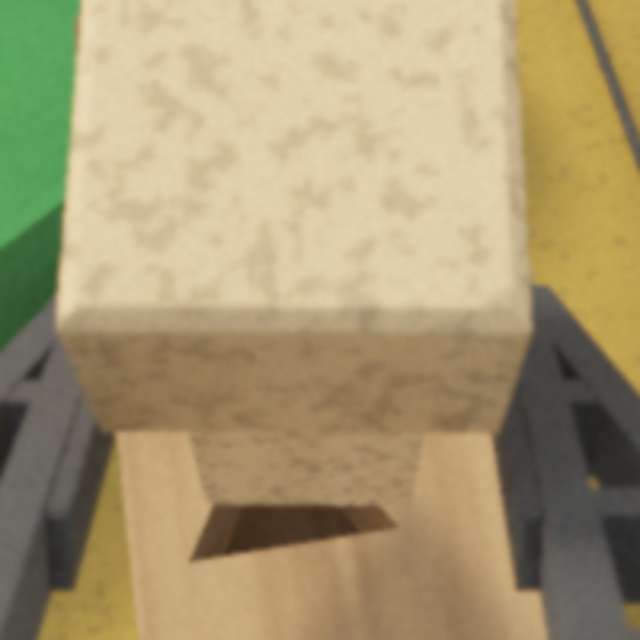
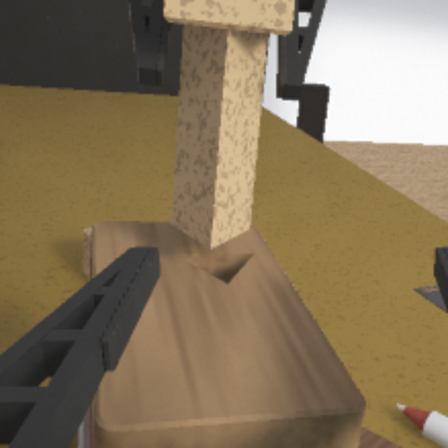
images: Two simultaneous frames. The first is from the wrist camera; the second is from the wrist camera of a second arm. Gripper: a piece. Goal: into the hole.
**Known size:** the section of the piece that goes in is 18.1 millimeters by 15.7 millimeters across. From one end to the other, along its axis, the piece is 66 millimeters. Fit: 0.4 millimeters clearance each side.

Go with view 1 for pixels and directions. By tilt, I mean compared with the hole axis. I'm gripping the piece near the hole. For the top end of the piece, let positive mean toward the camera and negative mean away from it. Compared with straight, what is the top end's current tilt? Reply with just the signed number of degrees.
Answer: 3
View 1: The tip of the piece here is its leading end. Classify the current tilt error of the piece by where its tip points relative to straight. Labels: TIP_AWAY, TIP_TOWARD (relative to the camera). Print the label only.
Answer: TIP_AWAY
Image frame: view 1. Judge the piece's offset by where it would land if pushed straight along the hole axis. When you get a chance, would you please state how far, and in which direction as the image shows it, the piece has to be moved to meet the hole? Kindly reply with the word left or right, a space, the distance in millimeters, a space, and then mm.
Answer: left 3 mm
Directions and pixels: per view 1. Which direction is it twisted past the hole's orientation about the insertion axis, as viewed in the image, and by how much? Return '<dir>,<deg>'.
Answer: clockwise,10
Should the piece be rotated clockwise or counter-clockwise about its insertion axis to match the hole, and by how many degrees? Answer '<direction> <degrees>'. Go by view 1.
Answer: counter-clockwise 10
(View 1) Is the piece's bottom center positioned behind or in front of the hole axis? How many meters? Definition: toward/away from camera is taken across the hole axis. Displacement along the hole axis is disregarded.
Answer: 0.001 m behind
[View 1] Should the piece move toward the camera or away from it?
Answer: toward
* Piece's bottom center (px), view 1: [309, 446]
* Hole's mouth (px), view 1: [285, 486]
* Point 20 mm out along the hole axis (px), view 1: [276, 412]
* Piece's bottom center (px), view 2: [210, 233]
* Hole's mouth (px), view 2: [218, 262]
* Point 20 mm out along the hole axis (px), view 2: [226, 180]
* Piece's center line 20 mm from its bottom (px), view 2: [217, 146]
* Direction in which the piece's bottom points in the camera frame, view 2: [-0.11, 0.96, 0.24]
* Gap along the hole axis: 0.008 m
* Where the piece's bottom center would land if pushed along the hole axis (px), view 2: [207, 264]
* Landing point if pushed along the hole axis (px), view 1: [311, 473]
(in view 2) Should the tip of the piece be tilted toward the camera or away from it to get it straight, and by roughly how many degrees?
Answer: Away from the camera, 3°
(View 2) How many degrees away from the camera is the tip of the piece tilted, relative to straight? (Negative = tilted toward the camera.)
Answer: -3°
